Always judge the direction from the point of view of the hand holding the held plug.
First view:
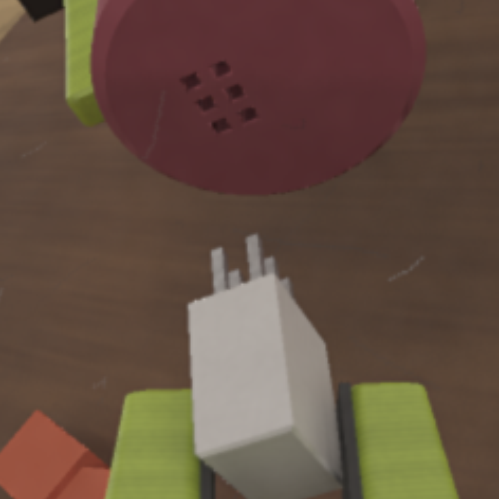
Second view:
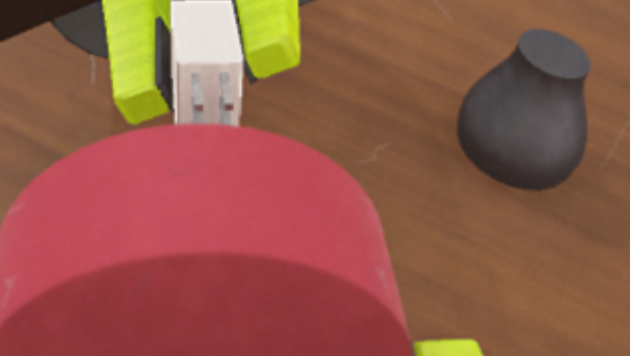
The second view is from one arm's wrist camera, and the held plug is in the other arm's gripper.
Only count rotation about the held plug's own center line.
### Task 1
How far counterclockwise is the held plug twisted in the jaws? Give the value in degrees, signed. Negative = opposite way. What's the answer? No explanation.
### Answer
25
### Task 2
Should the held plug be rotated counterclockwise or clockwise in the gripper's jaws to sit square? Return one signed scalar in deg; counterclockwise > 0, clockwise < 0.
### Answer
-25
